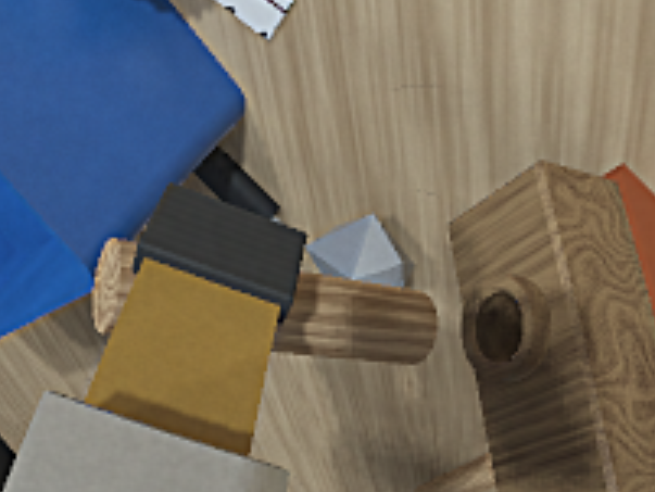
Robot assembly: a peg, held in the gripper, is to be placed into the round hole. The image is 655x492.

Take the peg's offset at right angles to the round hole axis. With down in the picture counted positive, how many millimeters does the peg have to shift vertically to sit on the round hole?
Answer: -1 mm
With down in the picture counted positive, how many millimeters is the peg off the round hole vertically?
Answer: 1 mm
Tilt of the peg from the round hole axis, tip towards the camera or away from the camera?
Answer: Away
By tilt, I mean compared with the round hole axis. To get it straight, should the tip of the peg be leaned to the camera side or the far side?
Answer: Lean it 3° to the camera side.
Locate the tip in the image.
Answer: [413, 327]
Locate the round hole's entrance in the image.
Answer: [495, 327]
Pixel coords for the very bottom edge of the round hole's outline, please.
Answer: [492, 362]
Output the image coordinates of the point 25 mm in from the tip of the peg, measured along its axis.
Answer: [300, 313]
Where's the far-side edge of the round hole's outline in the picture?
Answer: [471, 325]
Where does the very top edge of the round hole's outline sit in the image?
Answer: [497, 291]
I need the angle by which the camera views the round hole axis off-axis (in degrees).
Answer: 48
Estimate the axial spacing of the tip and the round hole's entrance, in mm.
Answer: 22
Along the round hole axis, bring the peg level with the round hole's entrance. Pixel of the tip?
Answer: [500, 333]
